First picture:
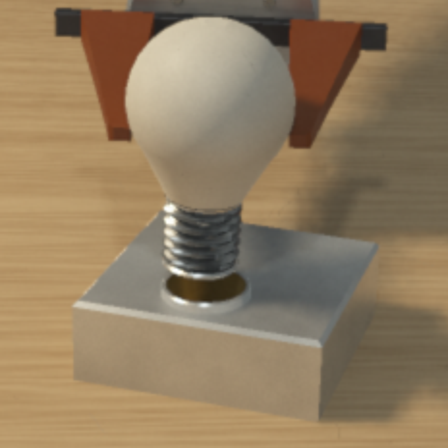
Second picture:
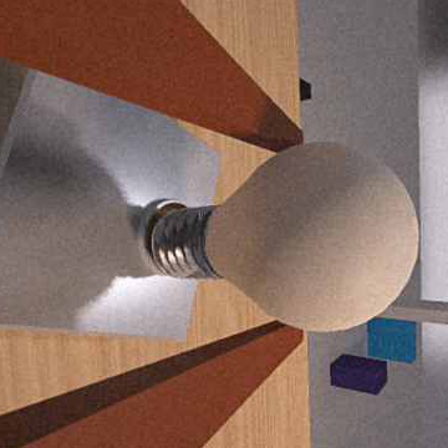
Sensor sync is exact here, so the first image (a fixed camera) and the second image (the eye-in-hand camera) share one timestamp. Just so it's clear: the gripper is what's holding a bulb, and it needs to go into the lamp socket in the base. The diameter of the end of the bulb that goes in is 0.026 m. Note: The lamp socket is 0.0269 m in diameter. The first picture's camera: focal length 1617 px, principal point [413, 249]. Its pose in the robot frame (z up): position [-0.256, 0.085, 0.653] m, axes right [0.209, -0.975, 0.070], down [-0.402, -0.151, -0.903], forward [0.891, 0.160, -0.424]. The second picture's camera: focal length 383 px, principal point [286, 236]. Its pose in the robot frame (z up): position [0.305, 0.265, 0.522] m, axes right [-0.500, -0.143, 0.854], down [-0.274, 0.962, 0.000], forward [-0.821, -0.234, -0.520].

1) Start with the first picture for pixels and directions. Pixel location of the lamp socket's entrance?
[206, 284]

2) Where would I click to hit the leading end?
[199, 263]

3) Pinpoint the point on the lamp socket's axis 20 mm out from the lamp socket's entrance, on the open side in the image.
[207, 229]

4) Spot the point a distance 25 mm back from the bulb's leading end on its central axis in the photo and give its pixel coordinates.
[204, 195]

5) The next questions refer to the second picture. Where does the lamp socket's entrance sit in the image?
[176, 237]

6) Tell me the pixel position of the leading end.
[178, 244]

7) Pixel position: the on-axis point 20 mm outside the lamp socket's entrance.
[216, 237]

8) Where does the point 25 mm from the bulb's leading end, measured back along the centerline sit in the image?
[231, 241]

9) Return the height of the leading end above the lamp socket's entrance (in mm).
5

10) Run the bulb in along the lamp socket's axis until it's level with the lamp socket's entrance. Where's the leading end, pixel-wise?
[167, 243]

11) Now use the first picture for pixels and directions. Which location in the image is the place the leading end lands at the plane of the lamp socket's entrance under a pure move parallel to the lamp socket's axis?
[199, 278]

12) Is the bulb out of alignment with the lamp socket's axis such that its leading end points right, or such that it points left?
left

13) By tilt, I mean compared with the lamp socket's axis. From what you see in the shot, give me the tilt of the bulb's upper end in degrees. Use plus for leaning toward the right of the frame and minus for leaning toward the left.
3°

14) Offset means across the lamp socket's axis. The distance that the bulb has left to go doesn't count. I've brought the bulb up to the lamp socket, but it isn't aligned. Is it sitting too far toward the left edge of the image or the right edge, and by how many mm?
The left edge, 2 mm

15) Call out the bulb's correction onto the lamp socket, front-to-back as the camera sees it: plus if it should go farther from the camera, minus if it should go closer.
-4 mm

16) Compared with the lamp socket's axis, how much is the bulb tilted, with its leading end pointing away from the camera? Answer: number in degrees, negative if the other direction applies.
1
